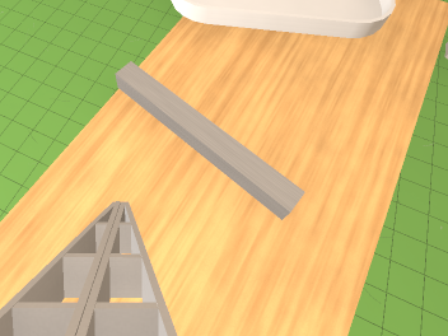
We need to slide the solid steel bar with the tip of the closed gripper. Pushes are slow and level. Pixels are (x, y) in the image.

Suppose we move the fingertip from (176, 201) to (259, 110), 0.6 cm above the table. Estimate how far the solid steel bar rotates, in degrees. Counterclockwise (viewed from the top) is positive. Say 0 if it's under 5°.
41
